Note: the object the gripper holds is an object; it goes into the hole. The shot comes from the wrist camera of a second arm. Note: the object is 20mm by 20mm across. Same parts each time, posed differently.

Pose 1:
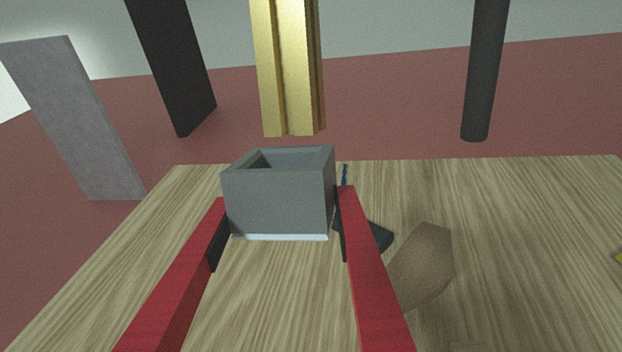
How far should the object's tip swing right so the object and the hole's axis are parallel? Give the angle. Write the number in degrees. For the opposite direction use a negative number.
+1

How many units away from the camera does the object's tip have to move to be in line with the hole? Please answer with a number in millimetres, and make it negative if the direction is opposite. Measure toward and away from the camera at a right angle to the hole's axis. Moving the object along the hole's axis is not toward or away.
-23

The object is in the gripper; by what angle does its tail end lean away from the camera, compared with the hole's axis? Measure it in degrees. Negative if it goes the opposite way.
+4

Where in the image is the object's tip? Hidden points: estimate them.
[296, 132]

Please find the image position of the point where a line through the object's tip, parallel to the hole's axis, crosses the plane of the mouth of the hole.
[297, 140]

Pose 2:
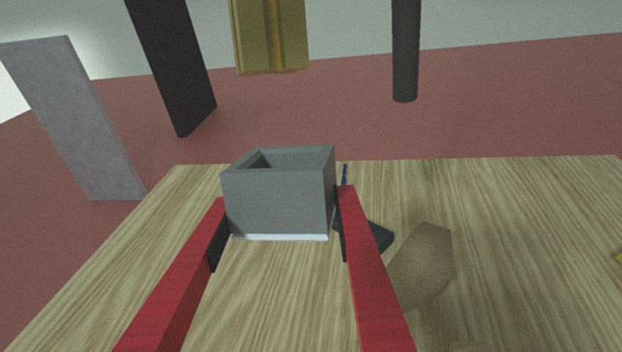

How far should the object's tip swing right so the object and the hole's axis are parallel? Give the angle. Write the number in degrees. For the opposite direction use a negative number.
+1

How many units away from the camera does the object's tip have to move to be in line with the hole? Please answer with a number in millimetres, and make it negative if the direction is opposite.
-3

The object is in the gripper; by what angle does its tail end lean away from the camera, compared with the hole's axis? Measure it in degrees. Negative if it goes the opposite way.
+5

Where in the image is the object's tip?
[271, 72]

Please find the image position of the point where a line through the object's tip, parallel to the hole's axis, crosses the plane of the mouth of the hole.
[281, 155]

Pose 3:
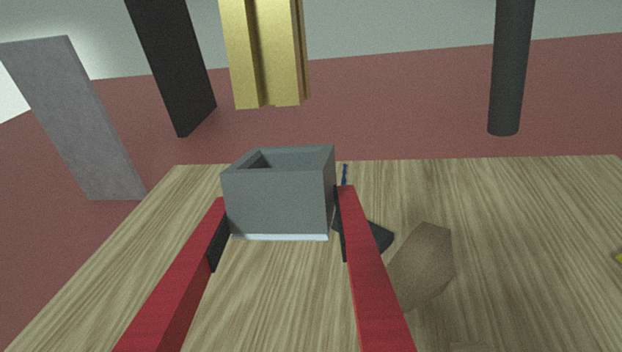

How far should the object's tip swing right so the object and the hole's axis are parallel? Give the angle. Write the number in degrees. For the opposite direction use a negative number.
0

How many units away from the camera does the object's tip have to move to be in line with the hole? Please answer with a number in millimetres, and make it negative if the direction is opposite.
0

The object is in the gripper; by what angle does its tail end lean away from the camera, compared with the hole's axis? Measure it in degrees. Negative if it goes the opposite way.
0

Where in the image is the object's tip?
[276, 102]

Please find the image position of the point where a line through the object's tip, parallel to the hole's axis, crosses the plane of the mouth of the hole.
[282, 157]
